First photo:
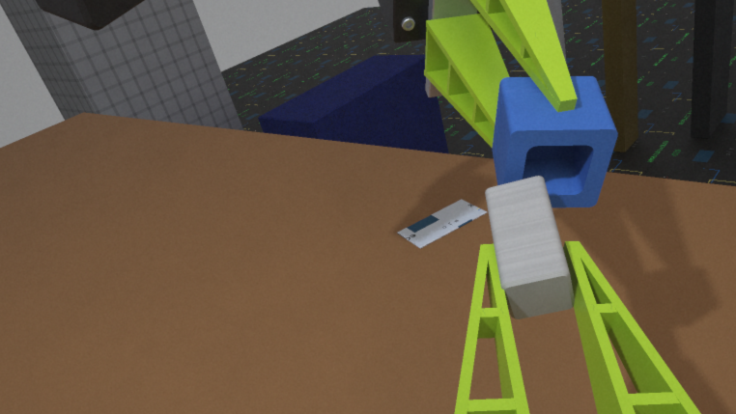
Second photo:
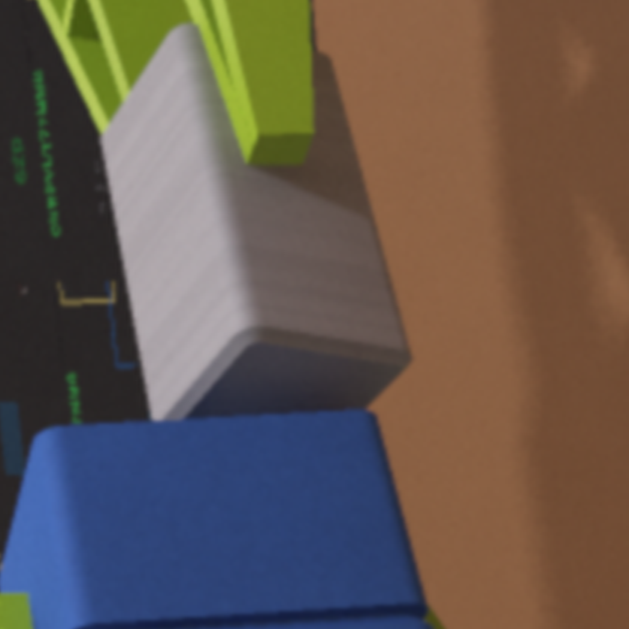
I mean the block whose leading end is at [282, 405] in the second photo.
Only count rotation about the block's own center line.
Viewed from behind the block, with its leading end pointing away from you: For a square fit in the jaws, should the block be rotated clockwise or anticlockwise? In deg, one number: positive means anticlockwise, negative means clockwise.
-17.0
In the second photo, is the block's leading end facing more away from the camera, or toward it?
Toward
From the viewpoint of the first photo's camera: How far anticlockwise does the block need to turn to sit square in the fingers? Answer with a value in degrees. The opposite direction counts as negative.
-17.0
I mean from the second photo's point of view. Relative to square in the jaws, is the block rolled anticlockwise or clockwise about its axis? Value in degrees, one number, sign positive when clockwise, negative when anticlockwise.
17.0
